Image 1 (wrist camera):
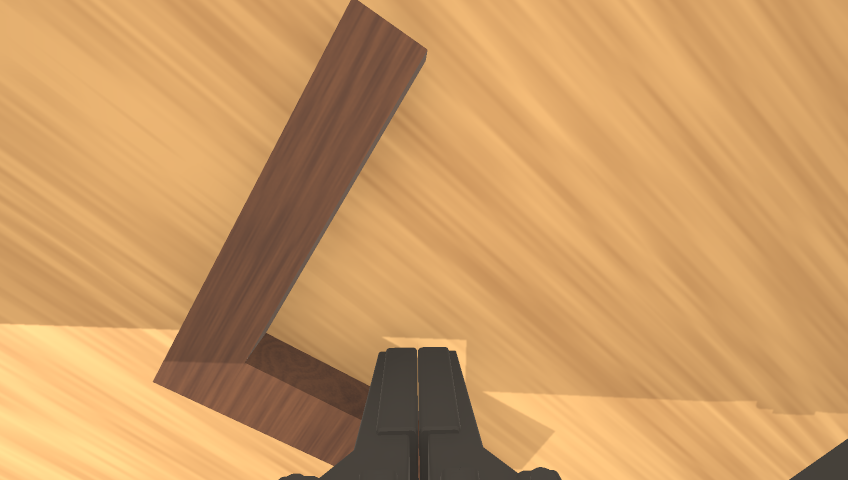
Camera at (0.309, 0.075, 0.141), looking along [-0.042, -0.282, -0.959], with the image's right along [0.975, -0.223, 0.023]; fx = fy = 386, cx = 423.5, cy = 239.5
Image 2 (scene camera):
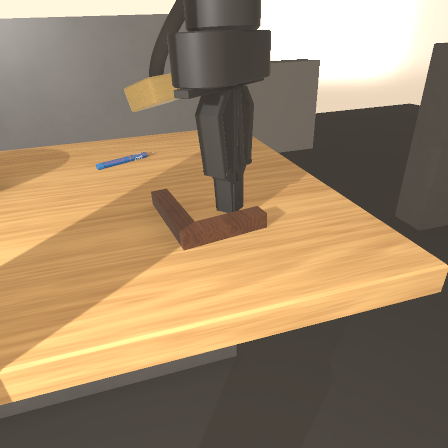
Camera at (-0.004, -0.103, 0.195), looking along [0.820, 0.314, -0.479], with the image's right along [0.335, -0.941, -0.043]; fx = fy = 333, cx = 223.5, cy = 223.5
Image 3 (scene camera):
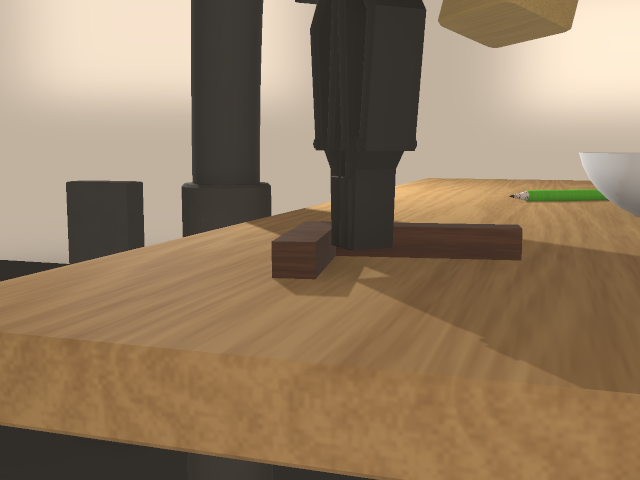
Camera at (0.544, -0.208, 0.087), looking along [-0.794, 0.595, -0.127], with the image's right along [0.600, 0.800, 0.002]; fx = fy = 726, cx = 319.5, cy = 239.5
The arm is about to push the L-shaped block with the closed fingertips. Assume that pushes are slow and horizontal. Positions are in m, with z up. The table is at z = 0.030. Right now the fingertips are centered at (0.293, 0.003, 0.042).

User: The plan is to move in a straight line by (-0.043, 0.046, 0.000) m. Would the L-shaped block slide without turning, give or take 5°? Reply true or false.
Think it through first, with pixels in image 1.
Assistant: The push goes from (417, 380) to (223, 270).
In image 1, it goes mostly left.
The center of mass is at (308, 306). Projected to the push's height, it's at (304, 312).
The push's line passes through the center of mass.
Pushing left, through the center of mass, slides it with almost no turn.
Answer: true

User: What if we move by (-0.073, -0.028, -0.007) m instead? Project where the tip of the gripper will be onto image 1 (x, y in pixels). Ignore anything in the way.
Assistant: (230, 478)

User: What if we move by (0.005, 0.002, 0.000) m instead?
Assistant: (431, 371)

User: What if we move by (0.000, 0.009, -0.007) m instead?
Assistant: (410, 341)

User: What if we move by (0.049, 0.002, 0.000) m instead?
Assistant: (578, 339)
